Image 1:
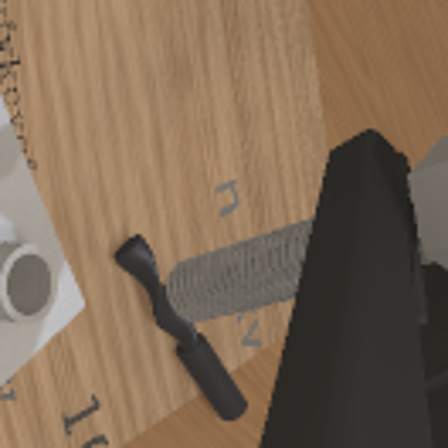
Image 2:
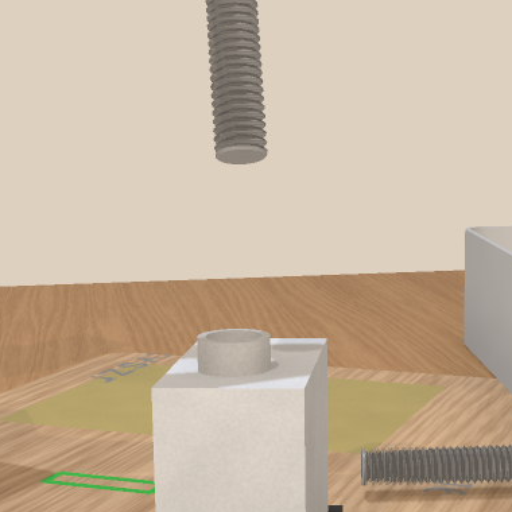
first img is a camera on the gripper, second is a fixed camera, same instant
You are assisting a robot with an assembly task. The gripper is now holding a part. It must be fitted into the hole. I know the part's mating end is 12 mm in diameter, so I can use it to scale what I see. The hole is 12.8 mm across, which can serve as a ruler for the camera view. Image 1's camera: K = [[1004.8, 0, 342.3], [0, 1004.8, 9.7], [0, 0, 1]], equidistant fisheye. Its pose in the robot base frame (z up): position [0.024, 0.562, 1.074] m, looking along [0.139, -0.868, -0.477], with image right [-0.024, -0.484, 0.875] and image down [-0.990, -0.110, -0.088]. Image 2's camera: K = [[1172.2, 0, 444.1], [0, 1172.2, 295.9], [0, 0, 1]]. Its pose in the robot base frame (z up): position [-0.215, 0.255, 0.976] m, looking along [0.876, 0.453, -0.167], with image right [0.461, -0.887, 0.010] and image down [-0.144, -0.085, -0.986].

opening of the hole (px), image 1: [29, 284]
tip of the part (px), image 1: [191, 290]
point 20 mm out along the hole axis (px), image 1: [100, 293]
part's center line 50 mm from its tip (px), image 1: [393, 232]
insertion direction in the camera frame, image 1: [-0.87, 0.09, 0.48]
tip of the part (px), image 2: [241, 157]
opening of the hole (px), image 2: [233, 335]
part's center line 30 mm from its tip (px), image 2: [233, 31]
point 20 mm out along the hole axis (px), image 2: [232, 249]
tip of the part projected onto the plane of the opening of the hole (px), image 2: [244, 335]
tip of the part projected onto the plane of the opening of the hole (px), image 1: [35, 274]
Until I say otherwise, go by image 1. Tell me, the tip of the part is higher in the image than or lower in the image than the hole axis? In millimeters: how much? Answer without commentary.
higher, 2 mm
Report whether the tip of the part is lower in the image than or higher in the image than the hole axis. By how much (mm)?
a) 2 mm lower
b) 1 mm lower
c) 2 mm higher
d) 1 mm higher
c
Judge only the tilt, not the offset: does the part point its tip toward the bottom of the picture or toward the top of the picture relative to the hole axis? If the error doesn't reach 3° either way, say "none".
down
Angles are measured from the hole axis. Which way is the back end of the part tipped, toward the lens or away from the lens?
Toward the lens
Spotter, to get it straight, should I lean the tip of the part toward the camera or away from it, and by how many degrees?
Toward the camera, 17°
